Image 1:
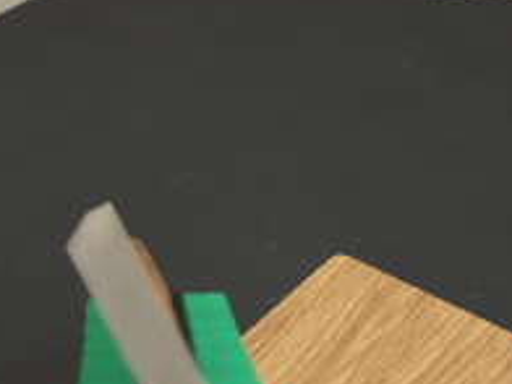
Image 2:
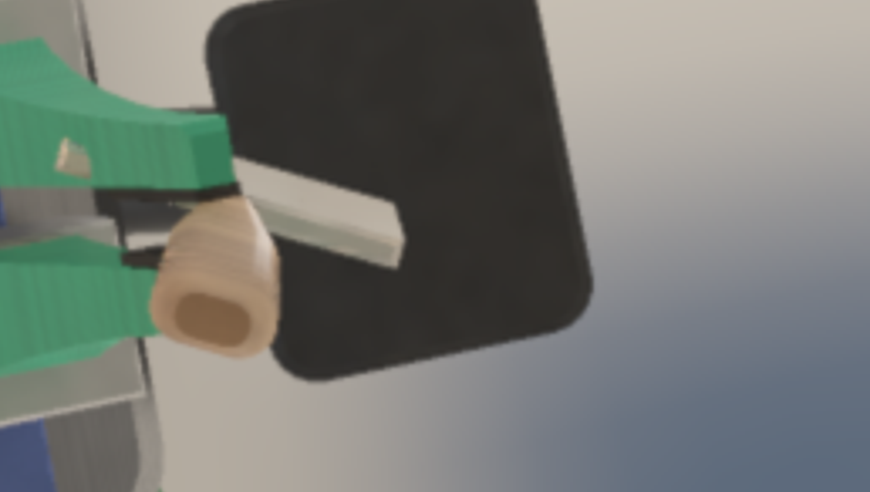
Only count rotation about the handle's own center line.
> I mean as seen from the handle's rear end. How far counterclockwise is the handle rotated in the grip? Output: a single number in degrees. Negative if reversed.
26
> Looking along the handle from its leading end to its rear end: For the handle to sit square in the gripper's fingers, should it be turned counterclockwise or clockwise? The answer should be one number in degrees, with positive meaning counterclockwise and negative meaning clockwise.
26
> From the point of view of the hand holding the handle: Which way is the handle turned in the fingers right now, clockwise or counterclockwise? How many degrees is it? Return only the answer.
26° counterclockwise
